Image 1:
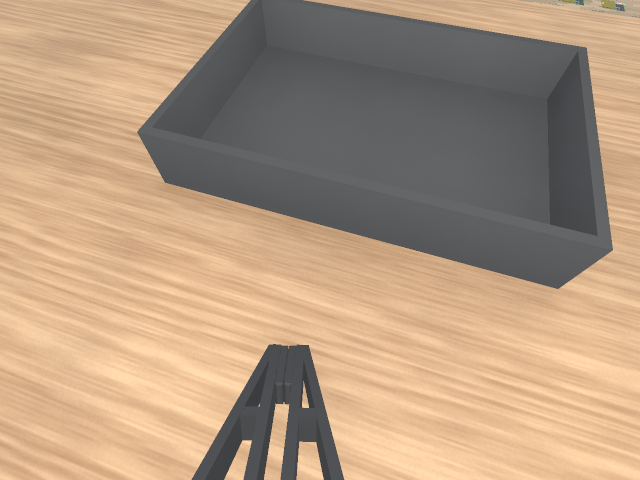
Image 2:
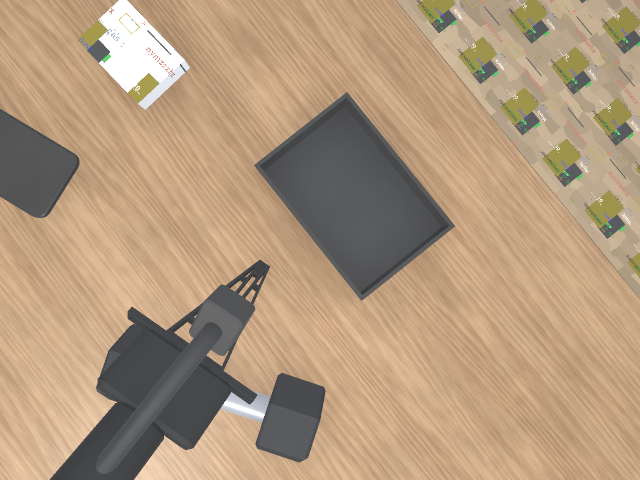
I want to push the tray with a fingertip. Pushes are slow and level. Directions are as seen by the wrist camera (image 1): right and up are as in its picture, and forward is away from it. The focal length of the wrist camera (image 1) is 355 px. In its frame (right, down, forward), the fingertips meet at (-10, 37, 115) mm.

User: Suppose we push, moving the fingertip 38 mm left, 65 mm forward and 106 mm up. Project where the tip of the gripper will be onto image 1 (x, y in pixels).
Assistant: (225, 104)

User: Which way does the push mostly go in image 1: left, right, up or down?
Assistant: up

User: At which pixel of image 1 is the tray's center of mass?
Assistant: (378, 123)

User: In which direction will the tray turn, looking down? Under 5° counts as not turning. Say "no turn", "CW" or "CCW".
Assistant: CW
